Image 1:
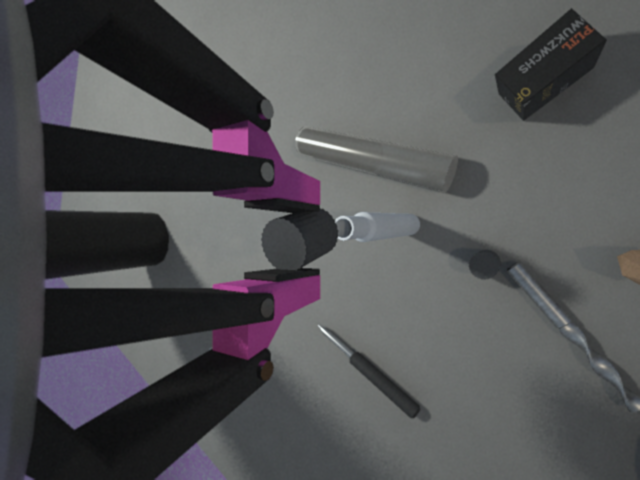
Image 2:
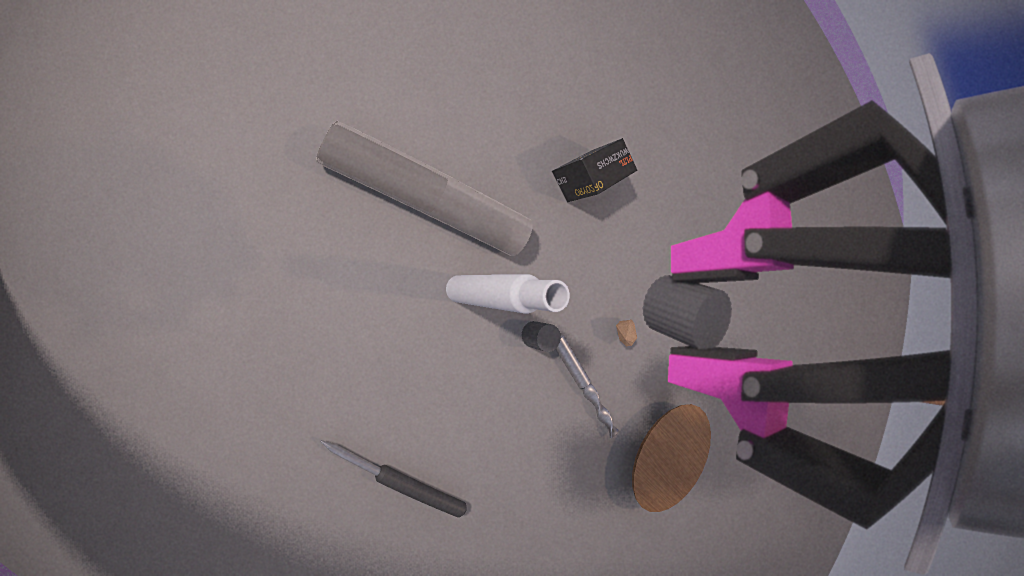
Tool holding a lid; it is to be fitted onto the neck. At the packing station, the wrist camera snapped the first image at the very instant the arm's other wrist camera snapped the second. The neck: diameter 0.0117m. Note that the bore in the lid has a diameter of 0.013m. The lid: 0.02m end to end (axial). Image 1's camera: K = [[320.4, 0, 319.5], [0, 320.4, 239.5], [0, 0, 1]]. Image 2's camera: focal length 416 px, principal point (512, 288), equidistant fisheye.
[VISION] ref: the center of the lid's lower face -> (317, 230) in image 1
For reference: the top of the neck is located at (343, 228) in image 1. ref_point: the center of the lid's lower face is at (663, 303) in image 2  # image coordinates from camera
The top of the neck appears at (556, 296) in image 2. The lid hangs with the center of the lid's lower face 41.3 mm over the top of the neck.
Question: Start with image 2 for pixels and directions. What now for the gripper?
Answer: Tilt the lid's rear end 11.5° toward the top of the picture, pivoting on its leading end. Shift the lid 11.9 mm to the near side. Then guide it straight on.
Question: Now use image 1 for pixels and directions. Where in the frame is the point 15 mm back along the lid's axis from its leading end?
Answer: (292, 241)
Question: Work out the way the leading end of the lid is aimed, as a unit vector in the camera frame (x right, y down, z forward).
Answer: [0.53, -0.26, 0.81]
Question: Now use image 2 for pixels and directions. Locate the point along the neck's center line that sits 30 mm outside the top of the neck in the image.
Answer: (610, 299)
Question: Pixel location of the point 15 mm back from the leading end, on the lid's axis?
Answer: (700, 316)
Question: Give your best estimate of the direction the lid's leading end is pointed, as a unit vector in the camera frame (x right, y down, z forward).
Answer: [-0.42, -0.22, 0.88]
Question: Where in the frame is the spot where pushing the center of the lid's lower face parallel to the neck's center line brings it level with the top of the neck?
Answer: (582, 297)
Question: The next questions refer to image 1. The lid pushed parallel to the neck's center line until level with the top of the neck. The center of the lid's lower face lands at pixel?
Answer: (365, 227)
